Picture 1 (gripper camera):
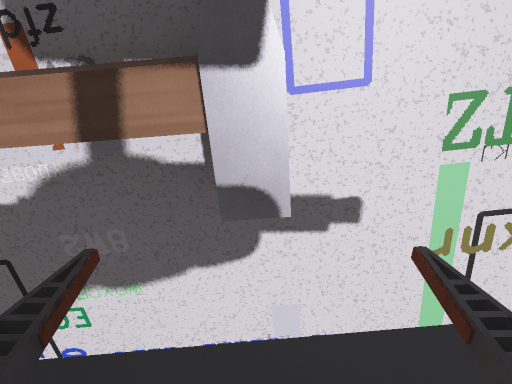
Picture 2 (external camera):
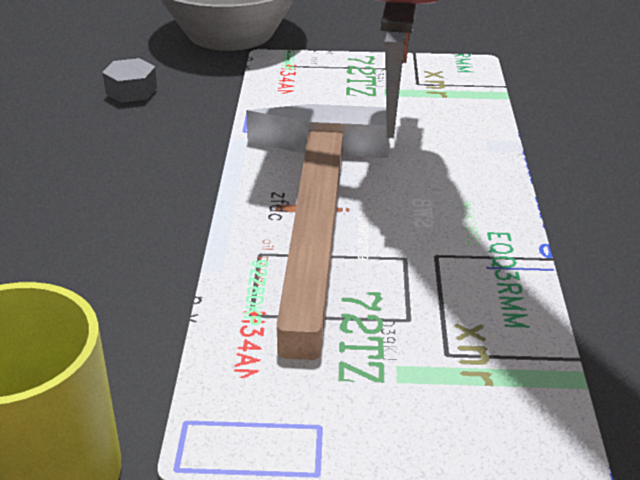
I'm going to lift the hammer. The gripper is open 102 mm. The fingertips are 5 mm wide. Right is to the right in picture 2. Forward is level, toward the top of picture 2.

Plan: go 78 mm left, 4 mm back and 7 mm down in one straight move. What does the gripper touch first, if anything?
Nothing
